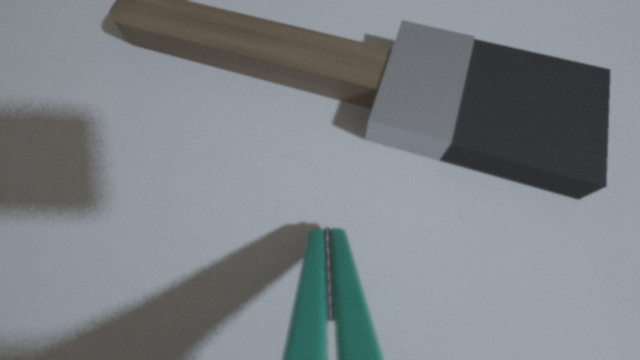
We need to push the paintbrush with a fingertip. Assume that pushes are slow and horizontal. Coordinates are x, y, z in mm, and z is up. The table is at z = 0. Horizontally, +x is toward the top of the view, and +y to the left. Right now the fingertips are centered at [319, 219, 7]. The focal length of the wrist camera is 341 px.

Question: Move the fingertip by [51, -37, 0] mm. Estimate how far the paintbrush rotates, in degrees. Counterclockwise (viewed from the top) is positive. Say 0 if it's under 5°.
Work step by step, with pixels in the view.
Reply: The push goes from [327, 234] to [433, 90].
In the view, it goes mostly up.
The center of mass is at [380, 79].
The push's line passes right of the center of mass.
Pushing up, right of the center of mass, turns it counterclockwise.
Answer: 14
